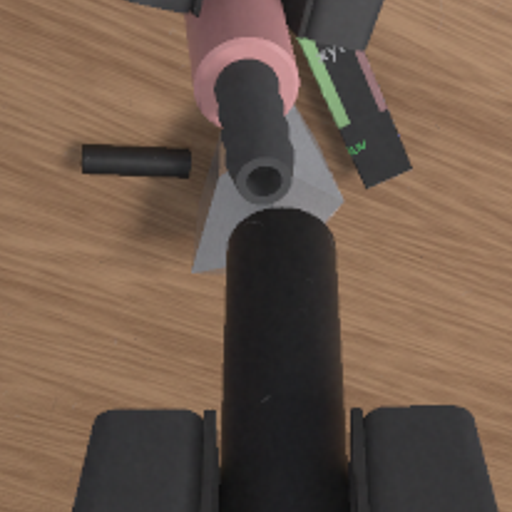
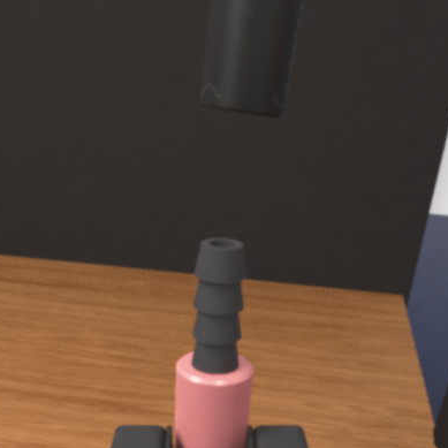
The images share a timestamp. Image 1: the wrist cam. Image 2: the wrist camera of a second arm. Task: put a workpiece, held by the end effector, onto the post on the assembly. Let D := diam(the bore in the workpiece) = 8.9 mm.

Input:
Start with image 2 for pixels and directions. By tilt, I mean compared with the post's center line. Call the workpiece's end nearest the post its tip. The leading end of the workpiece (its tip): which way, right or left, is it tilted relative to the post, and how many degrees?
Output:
Left, 5°
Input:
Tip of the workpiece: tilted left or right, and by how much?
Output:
Left by 5°
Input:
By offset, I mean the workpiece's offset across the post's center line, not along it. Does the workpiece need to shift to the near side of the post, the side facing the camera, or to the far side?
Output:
far
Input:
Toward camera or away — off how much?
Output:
4 mm toward the camera.
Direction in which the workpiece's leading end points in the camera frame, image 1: [0.00, -0.74, 0.67]
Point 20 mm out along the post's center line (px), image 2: (230, 101)
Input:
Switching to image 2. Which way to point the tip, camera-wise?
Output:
Away from the camera.
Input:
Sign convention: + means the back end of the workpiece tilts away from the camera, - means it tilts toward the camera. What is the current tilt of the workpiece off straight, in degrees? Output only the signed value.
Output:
+5
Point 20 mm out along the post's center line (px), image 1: (283, 286)
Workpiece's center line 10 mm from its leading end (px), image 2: (253, 26)
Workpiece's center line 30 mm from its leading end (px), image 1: (283, 462)
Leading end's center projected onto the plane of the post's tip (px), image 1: (262, 150)
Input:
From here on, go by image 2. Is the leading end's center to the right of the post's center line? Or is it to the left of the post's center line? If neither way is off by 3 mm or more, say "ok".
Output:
ok
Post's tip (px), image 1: (264, 181)
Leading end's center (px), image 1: (281, 249)
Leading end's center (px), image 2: (241, 112)
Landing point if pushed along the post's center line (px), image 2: (231, 251)
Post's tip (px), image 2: (222, 243)
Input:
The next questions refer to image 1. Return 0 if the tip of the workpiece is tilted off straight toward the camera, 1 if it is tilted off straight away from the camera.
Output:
0
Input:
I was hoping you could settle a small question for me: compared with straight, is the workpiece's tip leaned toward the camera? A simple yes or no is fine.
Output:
Yes
